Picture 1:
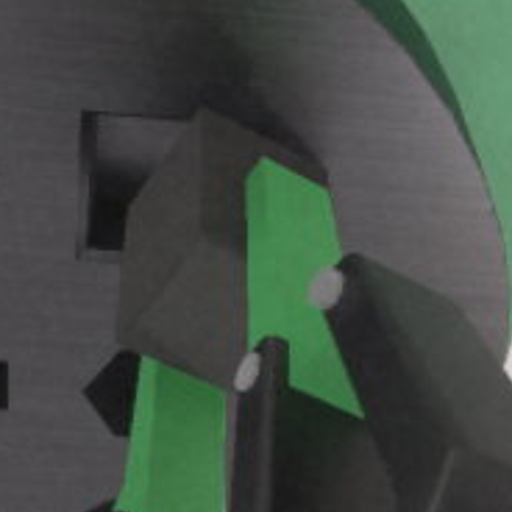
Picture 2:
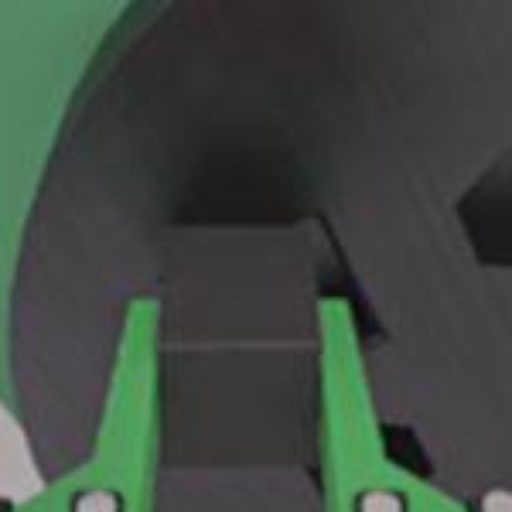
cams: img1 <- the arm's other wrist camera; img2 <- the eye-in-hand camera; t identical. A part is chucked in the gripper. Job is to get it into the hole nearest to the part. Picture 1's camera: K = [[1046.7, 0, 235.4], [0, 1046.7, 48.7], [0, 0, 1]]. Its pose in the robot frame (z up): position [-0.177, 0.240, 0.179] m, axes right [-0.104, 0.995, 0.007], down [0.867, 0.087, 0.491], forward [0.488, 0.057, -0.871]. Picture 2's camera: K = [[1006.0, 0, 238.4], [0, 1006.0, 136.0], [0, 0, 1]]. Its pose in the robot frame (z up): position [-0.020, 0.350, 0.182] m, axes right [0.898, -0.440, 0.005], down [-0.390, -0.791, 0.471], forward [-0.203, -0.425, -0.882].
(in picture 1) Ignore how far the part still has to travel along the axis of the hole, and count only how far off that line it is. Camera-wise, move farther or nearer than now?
Farther

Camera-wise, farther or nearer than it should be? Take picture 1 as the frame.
Nearer

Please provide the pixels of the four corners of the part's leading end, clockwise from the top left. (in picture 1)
[203, 107], [321, 167], [247, 257], [134, 203]

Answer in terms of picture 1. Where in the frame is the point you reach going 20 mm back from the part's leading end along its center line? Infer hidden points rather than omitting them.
[227, 264]

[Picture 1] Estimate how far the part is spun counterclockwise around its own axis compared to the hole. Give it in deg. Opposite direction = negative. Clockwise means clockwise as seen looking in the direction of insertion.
-26

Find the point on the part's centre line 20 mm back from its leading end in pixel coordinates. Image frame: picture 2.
[238, 354]

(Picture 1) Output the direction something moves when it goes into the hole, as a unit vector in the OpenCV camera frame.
[-0.01, -0.49, 0.87]

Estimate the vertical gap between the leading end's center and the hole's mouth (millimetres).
0

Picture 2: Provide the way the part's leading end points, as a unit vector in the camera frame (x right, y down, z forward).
[-0.01, -0.46, 0.89]

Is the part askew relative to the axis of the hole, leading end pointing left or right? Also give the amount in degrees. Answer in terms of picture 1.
1° left

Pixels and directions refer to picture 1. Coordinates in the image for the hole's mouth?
[172, 196]

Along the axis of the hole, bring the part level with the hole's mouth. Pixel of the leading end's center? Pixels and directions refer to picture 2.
[237, 281]

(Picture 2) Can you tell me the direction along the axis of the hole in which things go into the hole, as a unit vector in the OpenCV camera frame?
[-0.01, -0.47, 0.88]

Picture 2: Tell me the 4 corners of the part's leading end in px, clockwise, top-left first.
[170, 228], [303, 227], [300, 334], [174, 335]

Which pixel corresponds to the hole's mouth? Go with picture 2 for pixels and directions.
[276, 310]

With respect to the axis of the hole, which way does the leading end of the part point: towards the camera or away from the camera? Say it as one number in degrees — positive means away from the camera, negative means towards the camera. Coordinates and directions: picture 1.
-1

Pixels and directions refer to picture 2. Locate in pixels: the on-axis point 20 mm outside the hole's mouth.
[281, 385]

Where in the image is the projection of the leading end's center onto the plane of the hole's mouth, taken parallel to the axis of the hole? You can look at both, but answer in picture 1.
[226, 184]

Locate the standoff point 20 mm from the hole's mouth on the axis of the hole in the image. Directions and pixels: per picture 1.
[166, 274]

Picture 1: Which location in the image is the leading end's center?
[226, 185]

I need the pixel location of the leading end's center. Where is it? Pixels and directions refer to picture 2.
[237, 283]
